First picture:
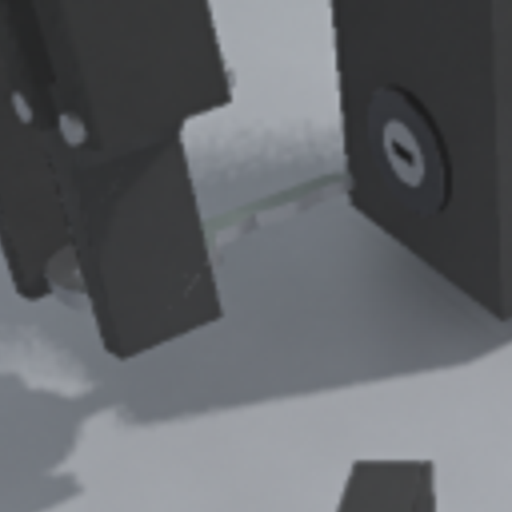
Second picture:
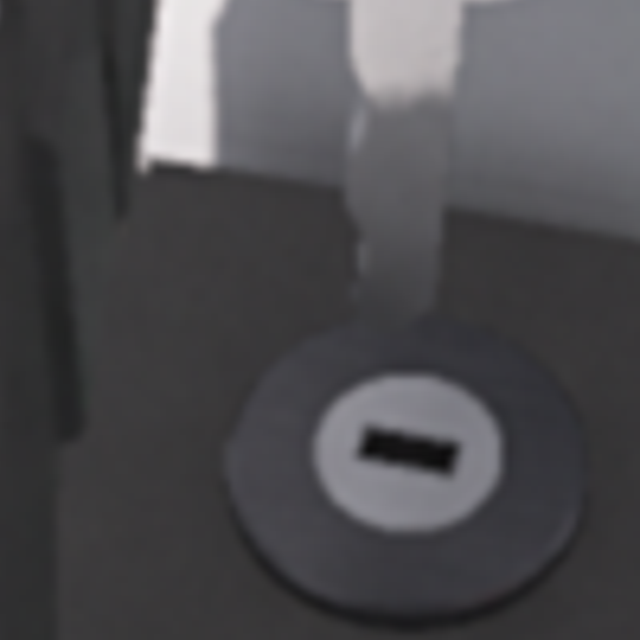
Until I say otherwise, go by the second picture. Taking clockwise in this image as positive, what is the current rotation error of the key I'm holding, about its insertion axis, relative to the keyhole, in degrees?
-12°

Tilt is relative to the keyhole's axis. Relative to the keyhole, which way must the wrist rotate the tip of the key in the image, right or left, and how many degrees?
Right, 2 degrees

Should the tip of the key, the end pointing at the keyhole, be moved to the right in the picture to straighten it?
Yes

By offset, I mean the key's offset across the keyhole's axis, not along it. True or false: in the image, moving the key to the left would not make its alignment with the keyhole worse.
False

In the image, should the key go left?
No
